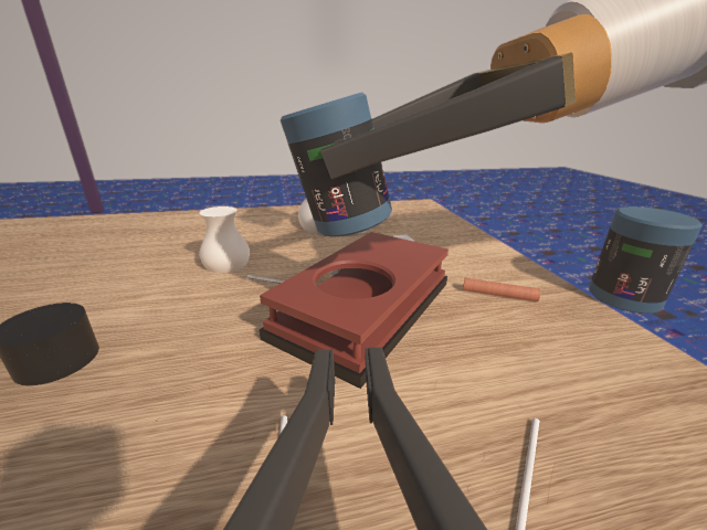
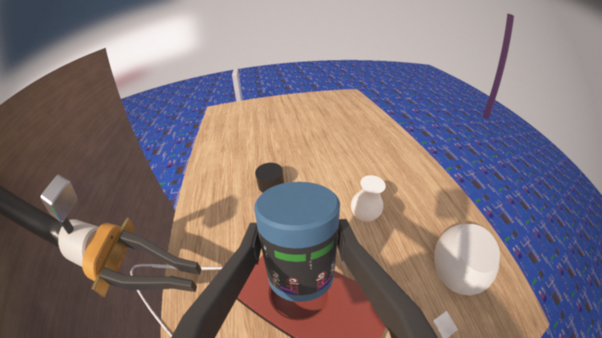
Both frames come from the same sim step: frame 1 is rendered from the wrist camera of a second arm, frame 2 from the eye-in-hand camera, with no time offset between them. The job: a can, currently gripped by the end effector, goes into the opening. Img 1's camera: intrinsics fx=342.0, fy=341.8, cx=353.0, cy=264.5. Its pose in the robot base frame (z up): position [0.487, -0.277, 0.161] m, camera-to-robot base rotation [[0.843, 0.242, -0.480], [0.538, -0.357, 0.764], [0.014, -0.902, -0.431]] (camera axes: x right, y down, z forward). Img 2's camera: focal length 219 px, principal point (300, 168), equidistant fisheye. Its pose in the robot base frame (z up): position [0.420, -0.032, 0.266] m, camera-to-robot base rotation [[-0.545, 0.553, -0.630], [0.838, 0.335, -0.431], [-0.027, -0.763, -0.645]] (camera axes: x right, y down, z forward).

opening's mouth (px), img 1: (354, 277)
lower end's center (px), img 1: (354, 220)
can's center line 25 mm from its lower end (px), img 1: (345, 187)
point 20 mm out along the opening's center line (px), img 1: (354, 253)
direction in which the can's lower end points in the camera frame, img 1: [0.26, 0.87, 0.43]
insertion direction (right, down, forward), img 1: [-0.01, 0.90, 0.43]
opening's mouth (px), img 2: (299, 291)
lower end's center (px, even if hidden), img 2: (301, 276)
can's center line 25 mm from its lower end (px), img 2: (299, 257)
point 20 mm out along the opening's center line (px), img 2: (298, 285)
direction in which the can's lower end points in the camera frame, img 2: [0.03, 0.91, 0.41]
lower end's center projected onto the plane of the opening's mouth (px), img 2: (302, 291)
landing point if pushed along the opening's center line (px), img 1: (353, 275)
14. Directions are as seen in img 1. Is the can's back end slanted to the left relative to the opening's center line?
yes
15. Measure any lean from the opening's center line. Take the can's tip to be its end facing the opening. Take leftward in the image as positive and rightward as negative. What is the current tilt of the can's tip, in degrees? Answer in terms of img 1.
-16°
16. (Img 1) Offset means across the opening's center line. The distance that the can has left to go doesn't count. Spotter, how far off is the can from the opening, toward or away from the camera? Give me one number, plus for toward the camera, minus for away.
-3.1 mm
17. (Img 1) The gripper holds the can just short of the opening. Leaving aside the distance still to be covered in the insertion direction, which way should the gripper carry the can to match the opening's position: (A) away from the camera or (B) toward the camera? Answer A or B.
B
